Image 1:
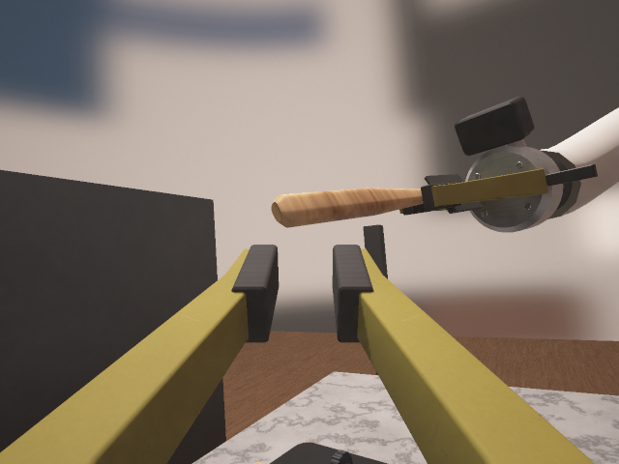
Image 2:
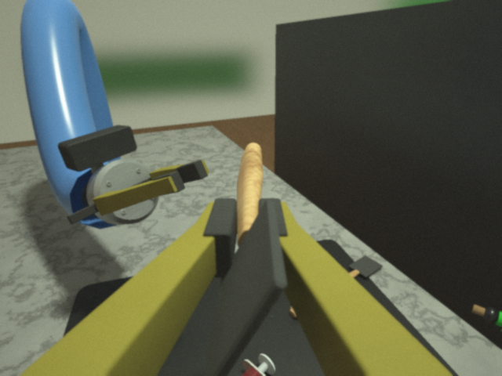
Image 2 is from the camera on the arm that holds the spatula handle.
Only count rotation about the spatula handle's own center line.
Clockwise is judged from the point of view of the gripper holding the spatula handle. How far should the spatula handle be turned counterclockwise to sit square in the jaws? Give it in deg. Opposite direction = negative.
28
